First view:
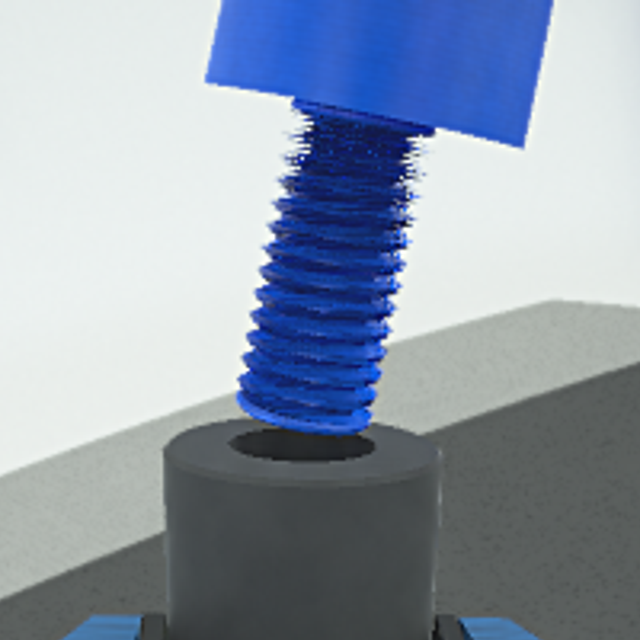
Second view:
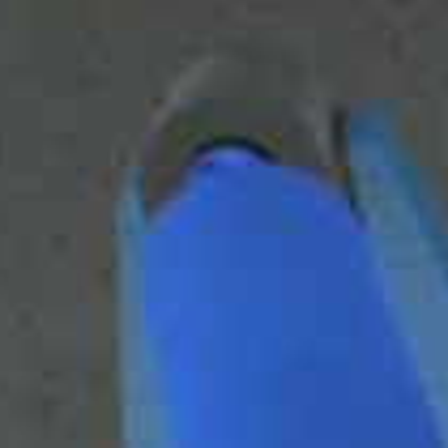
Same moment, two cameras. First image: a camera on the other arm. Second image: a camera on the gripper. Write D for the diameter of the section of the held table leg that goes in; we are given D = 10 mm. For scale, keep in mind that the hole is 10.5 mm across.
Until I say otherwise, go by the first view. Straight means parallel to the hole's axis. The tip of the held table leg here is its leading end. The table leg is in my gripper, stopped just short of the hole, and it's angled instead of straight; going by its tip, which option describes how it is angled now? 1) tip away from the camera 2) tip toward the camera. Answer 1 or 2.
1
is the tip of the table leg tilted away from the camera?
yes
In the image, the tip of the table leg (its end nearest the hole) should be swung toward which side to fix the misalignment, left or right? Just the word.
right
